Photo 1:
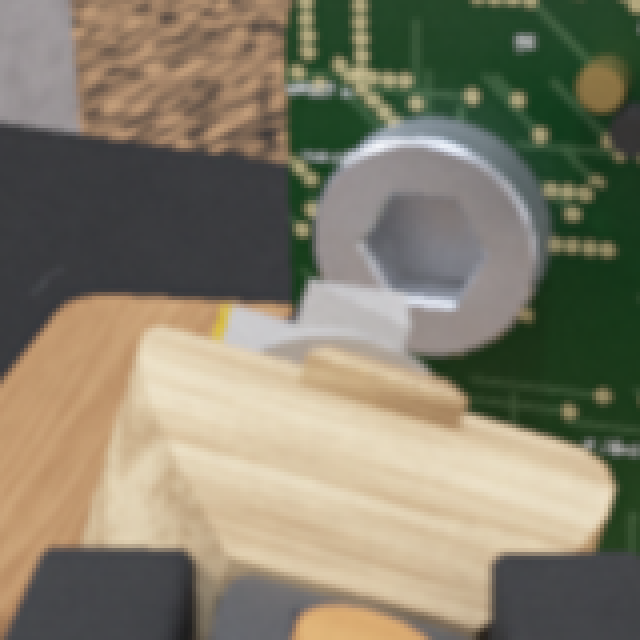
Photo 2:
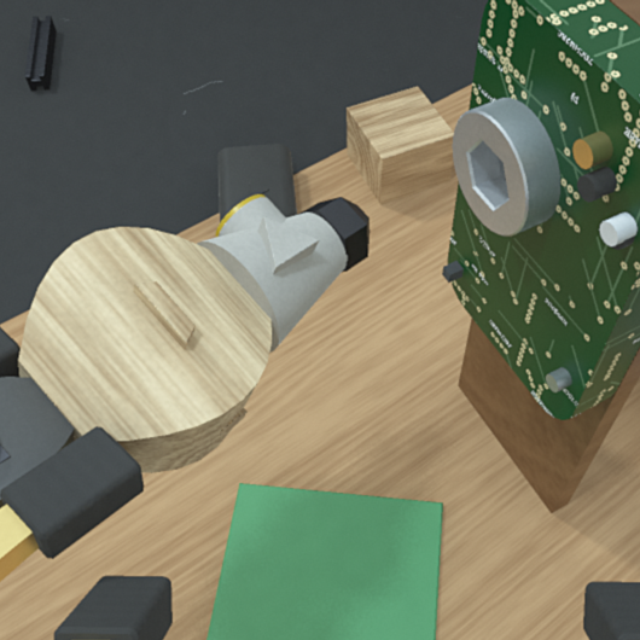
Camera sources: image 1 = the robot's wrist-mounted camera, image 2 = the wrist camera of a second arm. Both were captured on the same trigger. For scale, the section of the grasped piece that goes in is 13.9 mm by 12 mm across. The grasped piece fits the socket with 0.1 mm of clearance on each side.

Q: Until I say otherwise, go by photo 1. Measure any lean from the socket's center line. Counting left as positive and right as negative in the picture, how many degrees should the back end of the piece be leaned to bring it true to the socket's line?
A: 18°

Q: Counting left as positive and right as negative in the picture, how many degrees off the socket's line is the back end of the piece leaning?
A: -18°

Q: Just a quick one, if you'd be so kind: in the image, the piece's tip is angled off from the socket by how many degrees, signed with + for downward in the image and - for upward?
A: +9°

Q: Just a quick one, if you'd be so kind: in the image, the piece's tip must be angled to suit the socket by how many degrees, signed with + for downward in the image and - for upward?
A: -9°

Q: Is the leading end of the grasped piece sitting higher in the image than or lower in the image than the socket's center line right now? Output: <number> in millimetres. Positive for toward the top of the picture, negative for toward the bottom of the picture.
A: 2

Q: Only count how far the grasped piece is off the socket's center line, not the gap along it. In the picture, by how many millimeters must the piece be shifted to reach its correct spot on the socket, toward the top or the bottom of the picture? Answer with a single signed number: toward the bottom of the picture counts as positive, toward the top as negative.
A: +2 mm

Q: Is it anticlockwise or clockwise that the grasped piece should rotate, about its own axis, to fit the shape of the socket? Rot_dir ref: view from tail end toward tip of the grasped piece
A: anticlockwise

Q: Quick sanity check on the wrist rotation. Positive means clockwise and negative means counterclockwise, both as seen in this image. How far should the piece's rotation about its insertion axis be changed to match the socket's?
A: -17°
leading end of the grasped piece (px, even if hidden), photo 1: [339, 342]
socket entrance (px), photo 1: [422, 250]
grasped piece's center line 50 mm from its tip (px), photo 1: [333, 559]
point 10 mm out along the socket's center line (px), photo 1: [396, 285]
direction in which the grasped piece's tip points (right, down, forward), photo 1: [0.00, -0.14, 0.99]
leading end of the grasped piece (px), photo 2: [358, 219]
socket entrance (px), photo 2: [487, 175]
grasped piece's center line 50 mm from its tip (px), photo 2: [138, 359]
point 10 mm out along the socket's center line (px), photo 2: [445, 192]
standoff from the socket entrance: 30 mm
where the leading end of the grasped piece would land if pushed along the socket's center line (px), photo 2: [488, 166]
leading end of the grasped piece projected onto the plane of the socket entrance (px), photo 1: [422, 230]

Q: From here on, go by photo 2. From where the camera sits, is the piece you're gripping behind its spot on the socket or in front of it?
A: In front

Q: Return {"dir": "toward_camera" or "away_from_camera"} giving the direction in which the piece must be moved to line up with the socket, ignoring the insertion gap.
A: {"dir": "away_from_camera"}

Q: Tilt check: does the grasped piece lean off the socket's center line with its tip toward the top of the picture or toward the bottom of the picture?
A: up

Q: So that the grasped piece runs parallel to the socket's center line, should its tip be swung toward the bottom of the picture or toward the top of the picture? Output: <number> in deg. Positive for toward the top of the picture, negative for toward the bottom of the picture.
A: -8

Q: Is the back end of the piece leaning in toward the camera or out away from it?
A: toward
